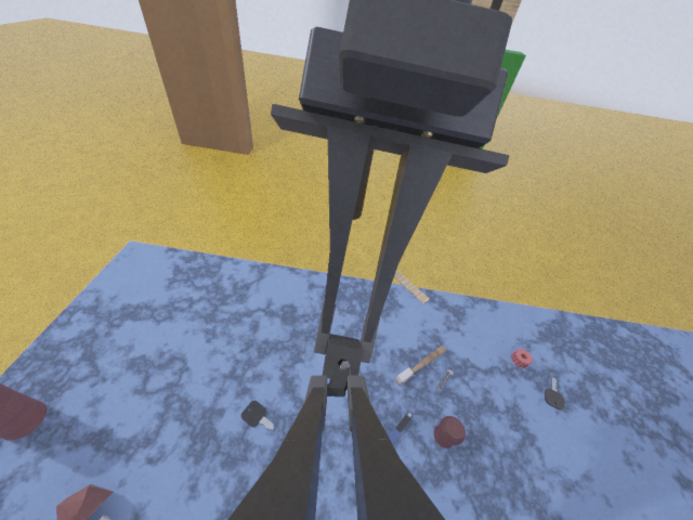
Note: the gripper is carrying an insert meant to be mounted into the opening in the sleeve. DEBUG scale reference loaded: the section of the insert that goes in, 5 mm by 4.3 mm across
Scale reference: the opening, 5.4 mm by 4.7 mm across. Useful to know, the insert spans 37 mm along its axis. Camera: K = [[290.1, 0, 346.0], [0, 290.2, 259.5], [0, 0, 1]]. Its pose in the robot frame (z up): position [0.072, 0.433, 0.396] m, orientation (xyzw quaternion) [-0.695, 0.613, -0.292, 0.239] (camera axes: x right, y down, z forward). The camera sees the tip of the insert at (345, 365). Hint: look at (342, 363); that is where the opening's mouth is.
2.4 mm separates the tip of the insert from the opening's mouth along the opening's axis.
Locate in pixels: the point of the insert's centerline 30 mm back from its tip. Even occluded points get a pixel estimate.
(337, 386)
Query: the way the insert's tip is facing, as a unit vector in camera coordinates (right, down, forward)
[0.10, 0.07, 0.99]
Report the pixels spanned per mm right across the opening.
1.9
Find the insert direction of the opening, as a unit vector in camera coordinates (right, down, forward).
[-0.03, 0.03, 1.00]
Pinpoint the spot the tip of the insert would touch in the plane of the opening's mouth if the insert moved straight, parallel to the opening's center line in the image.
(345, 363)
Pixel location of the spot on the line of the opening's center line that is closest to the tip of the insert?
(342, 365)
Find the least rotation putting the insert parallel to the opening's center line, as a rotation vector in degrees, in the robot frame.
[6, -1, 5]
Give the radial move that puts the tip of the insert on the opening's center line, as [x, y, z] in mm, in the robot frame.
[0.0, 1.5, 0.0]
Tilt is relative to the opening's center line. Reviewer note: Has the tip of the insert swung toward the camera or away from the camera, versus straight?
The tip has swung 2° away from the camera.
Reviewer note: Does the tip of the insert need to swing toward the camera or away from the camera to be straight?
The tip needs to swing 2° toward the camera.
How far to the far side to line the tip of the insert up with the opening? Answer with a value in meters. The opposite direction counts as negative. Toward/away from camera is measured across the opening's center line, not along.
0.000
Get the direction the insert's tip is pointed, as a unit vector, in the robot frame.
[0.65, -0.14, -0.74]
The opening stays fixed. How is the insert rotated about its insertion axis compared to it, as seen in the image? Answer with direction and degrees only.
counterclockwise 11 degrees
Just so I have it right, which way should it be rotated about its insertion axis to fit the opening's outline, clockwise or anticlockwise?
Clockwise
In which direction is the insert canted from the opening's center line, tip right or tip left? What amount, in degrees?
right, 8°
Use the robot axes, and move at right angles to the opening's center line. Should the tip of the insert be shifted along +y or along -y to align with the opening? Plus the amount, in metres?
+y, 0.001 m
